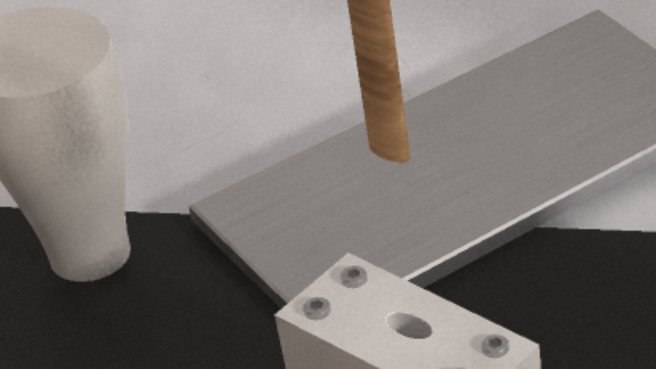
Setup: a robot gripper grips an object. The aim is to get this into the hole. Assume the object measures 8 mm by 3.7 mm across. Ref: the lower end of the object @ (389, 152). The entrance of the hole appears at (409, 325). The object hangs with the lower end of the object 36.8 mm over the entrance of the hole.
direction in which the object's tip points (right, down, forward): [0.02, 0.73, 0.69]
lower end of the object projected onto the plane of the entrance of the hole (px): (413, 320)
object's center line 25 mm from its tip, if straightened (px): (371, 20)
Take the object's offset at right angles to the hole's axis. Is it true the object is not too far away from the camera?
No
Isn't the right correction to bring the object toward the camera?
Yes
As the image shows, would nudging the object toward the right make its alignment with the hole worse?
Yes
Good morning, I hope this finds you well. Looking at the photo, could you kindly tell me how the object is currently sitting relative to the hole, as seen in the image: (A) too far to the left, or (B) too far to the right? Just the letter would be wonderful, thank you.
B
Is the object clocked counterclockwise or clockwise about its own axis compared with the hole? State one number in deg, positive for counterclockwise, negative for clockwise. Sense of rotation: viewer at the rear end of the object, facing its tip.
0
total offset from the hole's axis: 1.2 mm
